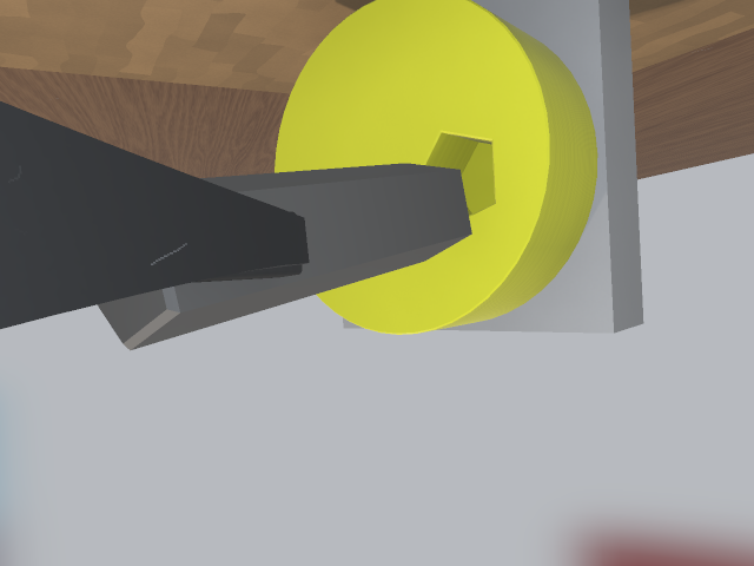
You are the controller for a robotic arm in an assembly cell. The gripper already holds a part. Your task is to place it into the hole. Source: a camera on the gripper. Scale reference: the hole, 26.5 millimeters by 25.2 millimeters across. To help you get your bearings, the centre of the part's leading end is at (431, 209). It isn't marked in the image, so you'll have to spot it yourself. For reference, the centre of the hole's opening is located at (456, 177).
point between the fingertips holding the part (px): (226, 257)
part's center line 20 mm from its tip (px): (386, 217)
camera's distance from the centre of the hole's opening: 17.9 cm
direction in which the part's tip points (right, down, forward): [0.60, -0.19, 0.78]
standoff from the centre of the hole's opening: 0.014 m
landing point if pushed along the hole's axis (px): (458, 211)
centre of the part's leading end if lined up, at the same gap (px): (428, 173)
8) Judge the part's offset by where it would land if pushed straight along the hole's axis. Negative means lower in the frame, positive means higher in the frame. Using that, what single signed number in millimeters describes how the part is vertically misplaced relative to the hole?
-9 mm
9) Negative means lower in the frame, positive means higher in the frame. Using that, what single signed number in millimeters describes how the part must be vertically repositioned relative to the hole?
+9 mm
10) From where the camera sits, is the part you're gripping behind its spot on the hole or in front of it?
In front
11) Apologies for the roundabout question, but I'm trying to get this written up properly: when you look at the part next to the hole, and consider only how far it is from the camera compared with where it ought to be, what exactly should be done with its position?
Move it farther from the camera
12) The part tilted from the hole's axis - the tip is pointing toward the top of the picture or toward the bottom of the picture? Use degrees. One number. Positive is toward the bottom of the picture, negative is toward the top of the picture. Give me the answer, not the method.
-8
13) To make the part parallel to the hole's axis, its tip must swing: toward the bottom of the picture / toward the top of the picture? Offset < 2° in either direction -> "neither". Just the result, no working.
down
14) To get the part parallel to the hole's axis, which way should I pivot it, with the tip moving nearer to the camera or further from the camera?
nearer
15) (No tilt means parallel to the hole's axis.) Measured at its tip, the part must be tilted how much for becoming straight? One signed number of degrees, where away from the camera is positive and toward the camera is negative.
-3°
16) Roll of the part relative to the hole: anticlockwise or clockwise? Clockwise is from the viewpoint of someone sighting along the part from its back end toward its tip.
anticlockwise
